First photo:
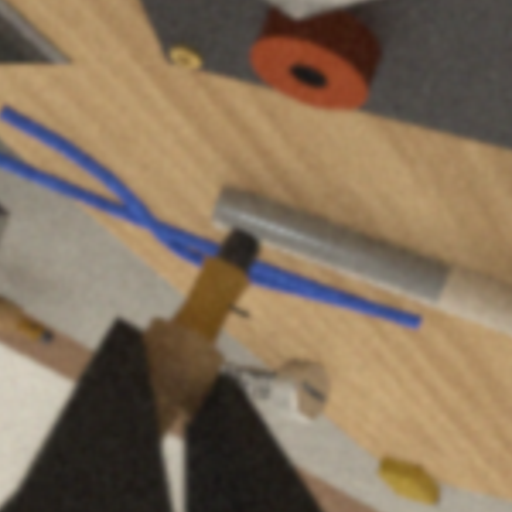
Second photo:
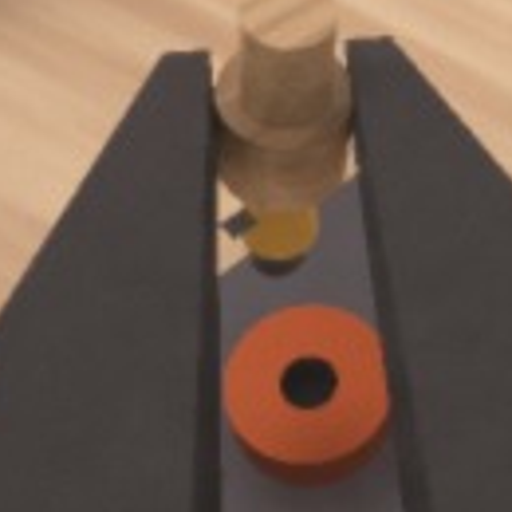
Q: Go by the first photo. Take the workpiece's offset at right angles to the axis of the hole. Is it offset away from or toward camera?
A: Away

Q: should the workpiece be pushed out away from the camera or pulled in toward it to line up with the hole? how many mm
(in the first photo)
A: pulled in toward the camera, 2.3 mm

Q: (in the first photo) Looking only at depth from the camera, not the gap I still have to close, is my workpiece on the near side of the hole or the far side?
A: It's on the far side.

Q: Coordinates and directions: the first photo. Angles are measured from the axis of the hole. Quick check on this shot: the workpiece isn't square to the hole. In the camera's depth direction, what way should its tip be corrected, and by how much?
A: Away from the camera, 1.7°

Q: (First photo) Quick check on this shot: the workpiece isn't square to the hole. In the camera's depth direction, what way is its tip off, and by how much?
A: Toward the camera, 1.7°

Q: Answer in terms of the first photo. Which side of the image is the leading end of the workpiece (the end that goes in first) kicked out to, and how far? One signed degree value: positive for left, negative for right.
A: -7.1°

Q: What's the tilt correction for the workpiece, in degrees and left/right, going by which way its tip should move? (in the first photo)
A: 7.1° left

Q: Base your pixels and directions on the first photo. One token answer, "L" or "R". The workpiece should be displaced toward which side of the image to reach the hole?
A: L

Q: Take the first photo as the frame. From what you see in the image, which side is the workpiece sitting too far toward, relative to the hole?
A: The right

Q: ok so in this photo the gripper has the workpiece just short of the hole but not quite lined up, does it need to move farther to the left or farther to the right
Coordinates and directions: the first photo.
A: farther to the left
